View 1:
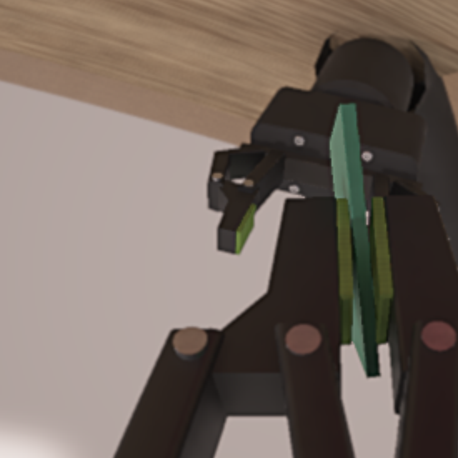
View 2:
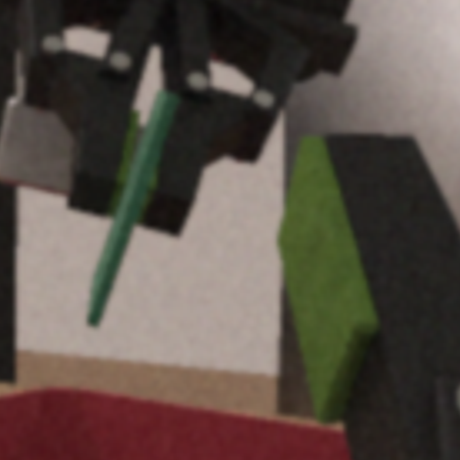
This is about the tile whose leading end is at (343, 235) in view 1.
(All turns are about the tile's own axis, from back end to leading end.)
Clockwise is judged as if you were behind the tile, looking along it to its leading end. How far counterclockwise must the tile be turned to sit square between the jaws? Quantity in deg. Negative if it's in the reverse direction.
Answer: -5
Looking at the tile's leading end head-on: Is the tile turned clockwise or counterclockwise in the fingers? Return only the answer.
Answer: clockwise
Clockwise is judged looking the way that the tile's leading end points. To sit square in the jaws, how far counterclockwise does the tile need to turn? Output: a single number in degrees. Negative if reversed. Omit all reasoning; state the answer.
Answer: -5
